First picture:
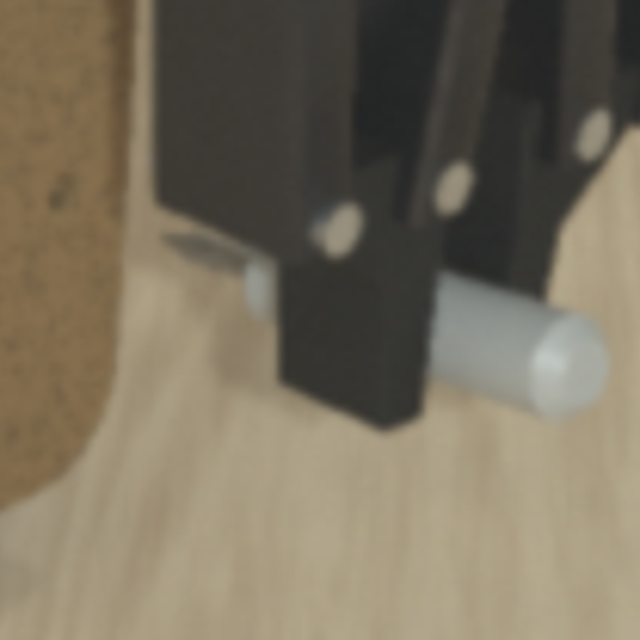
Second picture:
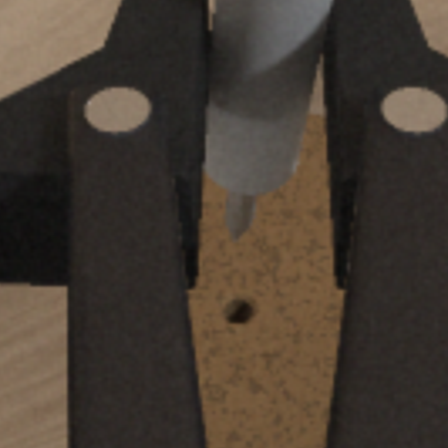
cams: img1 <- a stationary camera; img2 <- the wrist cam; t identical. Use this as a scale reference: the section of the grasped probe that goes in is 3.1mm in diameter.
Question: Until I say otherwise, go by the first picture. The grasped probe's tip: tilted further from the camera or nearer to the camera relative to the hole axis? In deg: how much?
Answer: 8.9° further
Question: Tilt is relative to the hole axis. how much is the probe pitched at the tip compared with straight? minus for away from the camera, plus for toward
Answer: -8.9°
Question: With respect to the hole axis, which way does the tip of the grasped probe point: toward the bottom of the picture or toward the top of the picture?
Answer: down
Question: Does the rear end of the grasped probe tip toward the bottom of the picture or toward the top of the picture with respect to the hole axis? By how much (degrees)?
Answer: 4.0° up
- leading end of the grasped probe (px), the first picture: [161, 236]
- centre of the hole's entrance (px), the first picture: [64, 194]
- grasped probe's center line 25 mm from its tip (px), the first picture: [340, 294]
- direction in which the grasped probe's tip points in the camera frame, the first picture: [-0.59, -0.17, 0.79]
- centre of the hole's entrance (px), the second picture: [237, 308]
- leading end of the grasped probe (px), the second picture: [235, 240]
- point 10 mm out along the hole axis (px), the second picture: [236, 258]
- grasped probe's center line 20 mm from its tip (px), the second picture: [251, 137]
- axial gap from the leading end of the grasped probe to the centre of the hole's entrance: 0.0134 m
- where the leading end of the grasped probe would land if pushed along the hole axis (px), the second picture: [237, 308]
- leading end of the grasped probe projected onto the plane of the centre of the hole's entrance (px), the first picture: [64, 194]
